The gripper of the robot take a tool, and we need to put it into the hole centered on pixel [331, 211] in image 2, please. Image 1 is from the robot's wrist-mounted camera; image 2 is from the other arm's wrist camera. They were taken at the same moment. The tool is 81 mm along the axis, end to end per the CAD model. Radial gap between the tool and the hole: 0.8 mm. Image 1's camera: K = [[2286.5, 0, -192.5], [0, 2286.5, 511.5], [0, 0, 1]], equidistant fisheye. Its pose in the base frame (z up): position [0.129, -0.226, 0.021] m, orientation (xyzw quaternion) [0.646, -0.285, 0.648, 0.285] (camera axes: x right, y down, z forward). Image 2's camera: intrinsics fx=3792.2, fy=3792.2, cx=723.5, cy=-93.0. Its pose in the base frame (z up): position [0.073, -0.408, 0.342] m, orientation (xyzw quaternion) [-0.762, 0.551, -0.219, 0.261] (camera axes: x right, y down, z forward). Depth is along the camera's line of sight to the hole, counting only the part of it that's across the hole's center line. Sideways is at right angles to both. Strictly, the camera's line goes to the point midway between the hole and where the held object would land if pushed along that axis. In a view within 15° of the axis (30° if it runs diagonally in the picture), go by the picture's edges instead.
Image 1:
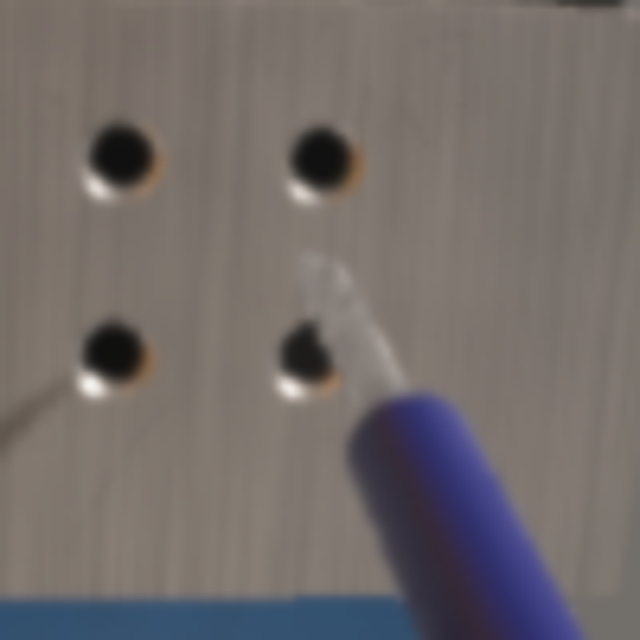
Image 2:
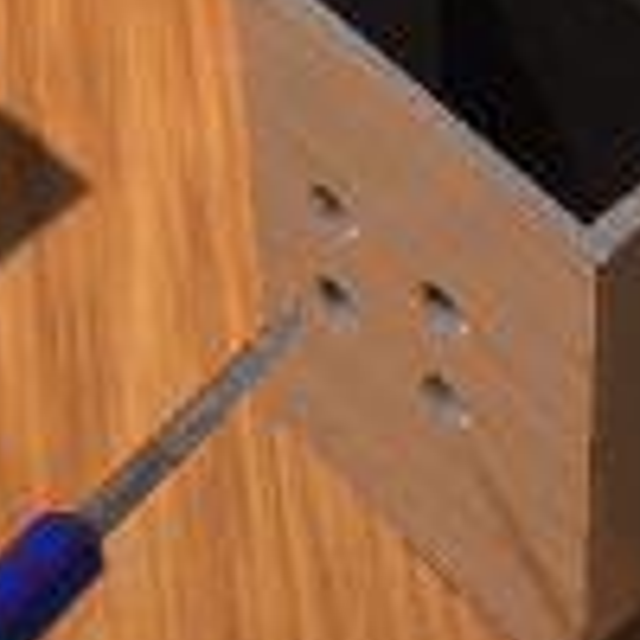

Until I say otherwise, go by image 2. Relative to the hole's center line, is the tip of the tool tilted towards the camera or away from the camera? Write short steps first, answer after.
If it were straight, the tool would be seen about 70° from end-on
It's seen about 66° from end-on
Its rear end leans 70 - 66 = 4° towards the camera, so its tip points away from the camera
Final answer: Away
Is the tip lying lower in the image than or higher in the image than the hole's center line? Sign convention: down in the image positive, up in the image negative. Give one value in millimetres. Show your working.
Tip at (300, 310), hole at (331, 211)
Gap along the axis ≈ 7.9 mm
Pushed straight in, it lands at (366, 259)
Its miss has a component of 59.4 px down in the image
Scale that way ≈ 11.04 px/mm
Offset = 59.4 / 11.04 = 5.4 mm
Final answer: 5.4
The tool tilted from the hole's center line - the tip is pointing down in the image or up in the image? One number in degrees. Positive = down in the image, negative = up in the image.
-7
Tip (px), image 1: (307, 252)
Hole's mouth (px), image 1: (324, 163)
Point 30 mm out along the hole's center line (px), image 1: (433, 267)
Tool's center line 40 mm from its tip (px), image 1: (450, 536)
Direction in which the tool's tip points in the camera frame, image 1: [0.00, -0.48, 0.88]
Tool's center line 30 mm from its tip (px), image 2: (72, 542)
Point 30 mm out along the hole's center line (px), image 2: (72, 407)
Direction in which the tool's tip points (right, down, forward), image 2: [0.59, -0.60, 0.53]
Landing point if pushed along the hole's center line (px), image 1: (284, 225)
